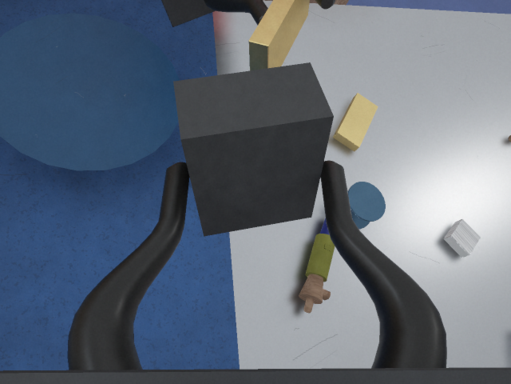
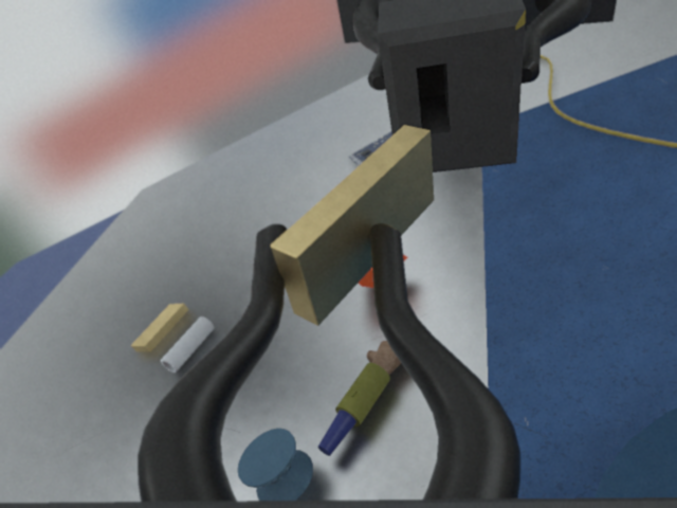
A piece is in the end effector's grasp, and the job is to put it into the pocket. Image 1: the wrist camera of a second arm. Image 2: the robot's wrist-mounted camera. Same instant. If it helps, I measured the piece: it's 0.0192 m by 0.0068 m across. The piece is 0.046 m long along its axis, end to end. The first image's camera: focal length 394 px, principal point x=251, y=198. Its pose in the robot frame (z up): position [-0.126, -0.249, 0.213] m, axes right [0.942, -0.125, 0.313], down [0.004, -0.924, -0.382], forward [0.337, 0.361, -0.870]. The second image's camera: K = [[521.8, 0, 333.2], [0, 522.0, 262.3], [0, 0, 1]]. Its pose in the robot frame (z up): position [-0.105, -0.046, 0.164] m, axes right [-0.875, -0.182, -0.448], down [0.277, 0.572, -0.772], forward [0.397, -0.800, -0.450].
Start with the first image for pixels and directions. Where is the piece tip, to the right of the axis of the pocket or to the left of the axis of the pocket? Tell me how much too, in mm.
right, 4.0 mm

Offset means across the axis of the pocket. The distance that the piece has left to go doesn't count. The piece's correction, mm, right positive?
-4.0 mm

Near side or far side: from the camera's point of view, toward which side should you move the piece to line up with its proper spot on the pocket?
Near side

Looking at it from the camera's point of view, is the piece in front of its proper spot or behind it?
behind

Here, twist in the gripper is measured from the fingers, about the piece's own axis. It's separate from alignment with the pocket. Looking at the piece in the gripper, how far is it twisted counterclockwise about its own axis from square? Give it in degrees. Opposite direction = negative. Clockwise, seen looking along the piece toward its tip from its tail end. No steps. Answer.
13

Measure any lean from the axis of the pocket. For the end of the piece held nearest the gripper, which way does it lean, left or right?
right

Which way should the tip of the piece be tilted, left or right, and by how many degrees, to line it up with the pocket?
Right, 33 degrees

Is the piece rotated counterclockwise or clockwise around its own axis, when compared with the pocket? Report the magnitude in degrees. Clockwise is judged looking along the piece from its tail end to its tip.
0°

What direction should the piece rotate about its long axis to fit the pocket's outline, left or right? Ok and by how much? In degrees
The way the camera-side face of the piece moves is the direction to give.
0°
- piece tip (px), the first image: x=258, y=67
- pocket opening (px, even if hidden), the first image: x=260, y=117
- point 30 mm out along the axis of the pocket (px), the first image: x=242, y=54
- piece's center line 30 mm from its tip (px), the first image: x=288, y=14
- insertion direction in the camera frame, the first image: [0.19, 0.81, -0.55]
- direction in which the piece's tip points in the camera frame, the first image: [-0.37, 0.80, -0.46]
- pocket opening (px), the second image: x=433, y=101
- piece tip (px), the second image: x=420, y=163
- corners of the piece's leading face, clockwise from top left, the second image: x=404, y=124, x=430, y=130, x=434, y=199, x=411, y=192
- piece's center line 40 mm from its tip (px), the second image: x=314, y=269
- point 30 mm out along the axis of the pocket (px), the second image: x=441, y=171
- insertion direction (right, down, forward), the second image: [0.08, -0.73, 0.68]
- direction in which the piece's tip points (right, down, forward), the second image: [0.61, -0.62, 0.50]
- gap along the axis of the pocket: 24.1 mm
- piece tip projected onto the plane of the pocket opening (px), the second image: x=417, y=109
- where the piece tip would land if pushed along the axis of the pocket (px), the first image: x=275, y=119
